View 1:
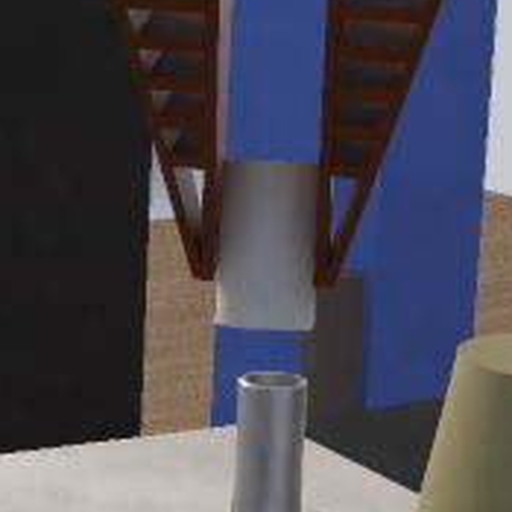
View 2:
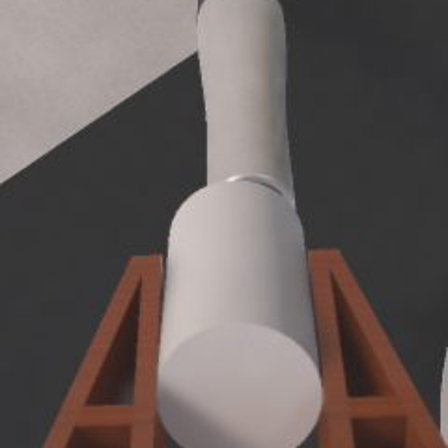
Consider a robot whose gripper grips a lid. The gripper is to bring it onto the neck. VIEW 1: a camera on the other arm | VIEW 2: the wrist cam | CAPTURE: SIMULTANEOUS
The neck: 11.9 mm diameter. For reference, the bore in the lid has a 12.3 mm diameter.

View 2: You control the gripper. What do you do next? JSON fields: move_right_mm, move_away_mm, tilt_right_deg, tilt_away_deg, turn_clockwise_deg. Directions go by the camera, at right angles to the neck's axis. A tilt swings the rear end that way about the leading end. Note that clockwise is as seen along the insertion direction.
{"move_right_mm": 2.2, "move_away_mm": 2.9, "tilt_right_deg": 1, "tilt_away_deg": 10, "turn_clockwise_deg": 0}
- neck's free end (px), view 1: [273, 379]
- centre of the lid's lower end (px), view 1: [264, 326]
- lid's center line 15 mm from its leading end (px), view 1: [268, 240]
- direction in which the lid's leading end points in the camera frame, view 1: [-0.05, 1.00, 0.02]
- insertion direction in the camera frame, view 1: [-0.04, 0.98, 0.19]
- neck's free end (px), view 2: [251, 210]
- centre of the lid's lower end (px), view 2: [236, 239]
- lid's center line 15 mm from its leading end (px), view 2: [237, 313]
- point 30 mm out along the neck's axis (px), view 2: [262, 393]
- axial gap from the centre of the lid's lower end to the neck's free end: 8.7 mm
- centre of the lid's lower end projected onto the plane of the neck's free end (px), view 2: [234, 194]
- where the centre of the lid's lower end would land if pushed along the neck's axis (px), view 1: [261, 374]
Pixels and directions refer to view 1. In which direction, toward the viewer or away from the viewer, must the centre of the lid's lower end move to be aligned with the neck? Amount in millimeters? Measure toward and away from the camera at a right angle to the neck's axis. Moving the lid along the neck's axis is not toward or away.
3.0 mm toward
